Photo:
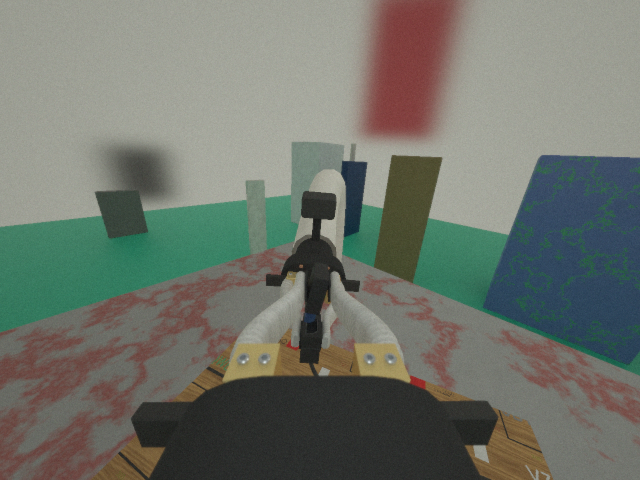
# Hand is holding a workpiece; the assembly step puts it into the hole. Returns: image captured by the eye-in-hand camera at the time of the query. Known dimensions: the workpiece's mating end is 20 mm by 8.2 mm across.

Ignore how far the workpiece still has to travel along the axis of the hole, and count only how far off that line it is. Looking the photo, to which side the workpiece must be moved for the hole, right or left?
Right
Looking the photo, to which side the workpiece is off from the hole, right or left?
Left
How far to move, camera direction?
8 mm away from the camera.
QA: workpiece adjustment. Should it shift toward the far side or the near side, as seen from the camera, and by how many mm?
Far side, 8 mm
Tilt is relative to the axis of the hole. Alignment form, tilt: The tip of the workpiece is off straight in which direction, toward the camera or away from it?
The tip is off straight by 3° away from the camera.
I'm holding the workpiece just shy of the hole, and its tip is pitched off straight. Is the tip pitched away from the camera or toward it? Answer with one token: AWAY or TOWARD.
AWAY
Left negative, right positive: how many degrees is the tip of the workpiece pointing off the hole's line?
-9°
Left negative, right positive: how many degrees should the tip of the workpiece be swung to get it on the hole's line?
9°
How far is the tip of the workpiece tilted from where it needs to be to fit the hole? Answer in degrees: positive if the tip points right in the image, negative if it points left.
-9°
